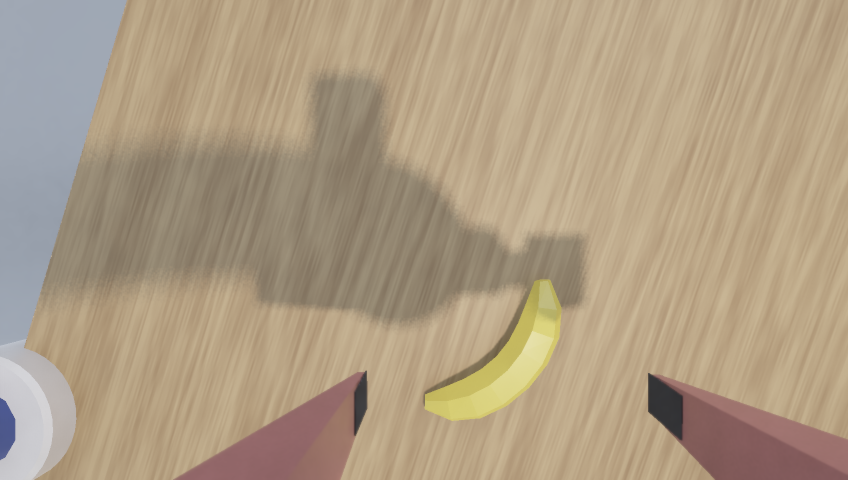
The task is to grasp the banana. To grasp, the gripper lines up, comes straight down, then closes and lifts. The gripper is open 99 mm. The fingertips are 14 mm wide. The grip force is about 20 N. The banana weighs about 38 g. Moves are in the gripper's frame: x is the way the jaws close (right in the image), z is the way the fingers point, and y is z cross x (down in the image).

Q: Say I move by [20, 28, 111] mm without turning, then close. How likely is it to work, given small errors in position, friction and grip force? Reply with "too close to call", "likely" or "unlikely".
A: likely
